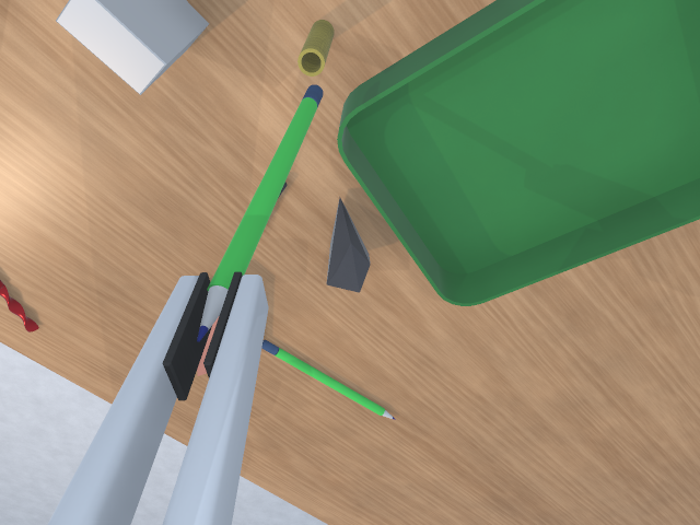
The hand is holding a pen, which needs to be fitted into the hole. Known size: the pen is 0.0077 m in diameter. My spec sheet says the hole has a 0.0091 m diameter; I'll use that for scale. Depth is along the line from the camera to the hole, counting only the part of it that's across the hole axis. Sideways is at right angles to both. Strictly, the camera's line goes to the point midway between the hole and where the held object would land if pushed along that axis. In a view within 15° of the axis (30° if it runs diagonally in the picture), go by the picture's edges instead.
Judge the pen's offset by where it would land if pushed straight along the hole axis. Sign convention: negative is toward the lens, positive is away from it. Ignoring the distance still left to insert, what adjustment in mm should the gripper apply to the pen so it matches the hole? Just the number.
-11.3

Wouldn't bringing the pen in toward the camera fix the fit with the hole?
Yes

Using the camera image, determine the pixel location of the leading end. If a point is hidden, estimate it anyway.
(315, 91)

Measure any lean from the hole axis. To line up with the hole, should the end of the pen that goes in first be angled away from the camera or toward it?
away

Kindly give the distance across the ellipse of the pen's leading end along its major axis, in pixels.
12

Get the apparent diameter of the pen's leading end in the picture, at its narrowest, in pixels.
11

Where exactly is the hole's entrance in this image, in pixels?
(311, 62)

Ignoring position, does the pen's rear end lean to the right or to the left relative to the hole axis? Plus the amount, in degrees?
3° left

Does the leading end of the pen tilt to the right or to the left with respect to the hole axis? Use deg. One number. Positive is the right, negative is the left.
3

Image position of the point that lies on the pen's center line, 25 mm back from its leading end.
(304, 115)

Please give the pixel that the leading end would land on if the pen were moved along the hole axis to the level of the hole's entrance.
(315, 90)

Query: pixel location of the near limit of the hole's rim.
(314, 53)

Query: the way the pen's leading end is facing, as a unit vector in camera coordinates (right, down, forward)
[0.15, -0.66, 0.73]

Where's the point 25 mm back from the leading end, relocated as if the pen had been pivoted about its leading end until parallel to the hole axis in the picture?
(309, 112)

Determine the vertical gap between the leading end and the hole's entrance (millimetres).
1.4
